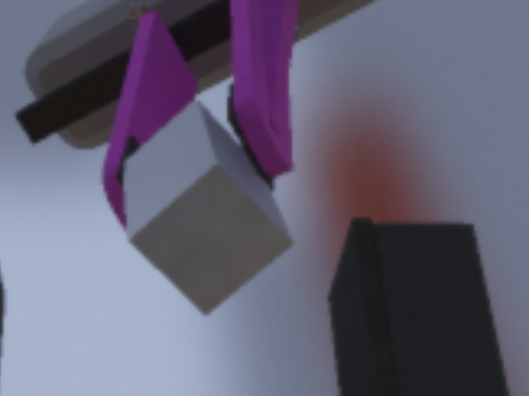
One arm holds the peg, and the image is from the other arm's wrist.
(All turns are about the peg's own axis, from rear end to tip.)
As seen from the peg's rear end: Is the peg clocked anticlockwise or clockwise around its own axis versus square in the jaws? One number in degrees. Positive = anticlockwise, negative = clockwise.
-12

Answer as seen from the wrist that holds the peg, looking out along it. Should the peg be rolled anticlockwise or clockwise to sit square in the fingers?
Anticlockwise
